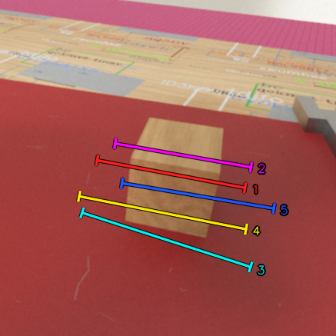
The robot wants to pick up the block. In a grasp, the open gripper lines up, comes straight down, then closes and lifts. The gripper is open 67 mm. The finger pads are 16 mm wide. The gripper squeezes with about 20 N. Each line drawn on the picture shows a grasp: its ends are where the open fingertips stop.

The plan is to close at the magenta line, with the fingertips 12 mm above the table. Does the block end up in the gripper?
Yes.
